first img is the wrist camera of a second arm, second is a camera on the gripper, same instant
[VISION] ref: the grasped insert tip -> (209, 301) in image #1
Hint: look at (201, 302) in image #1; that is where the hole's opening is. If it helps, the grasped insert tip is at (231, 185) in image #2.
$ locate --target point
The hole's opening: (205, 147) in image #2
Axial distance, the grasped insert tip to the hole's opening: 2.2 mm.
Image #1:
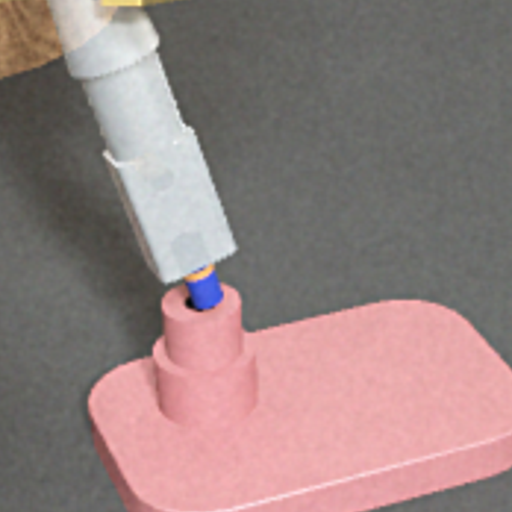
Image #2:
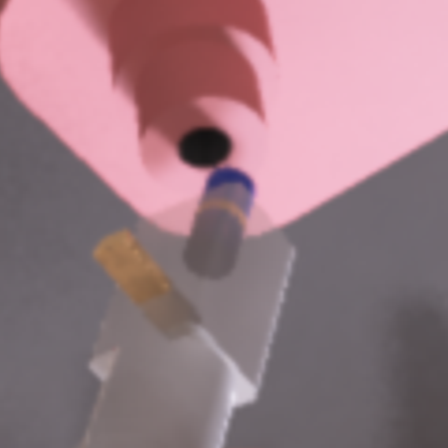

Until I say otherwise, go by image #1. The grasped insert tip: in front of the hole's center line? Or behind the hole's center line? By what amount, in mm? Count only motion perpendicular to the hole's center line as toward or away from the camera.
In front, 3.5 mm
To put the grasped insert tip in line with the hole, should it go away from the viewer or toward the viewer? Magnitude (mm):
Away, 3.5 mm
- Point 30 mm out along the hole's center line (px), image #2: (237, 376)
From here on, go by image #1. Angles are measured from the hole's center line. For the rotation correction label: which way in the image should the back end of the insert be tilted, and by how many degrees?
Right, 16°
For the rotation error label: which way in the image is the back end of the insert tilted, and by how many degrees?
Left, 16°
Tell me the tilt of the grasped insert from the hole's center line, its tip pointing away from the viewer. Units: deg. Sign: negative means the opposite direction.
-6
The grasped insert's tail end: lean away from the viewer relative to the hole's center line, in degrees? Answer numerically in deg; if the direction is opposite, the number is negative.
6
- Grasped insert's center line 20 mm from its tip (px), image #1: (162, 181)
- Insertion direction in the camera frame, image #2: [-0.06, -0.69, 0.72]
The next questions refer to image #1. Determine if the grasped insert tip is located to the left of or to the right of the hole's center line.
Right
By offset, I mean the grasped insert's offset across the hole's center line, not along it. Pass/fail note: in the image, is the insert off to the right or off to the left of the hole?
Off to the right
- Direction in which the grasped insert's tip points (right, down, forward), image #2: [0.23, -0.68, 0.70]
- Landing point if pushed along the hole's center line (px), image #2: (229, 170)
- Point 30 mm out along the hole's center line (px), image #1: (188, 118)
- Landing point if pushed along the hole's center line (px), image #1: (210, 313)
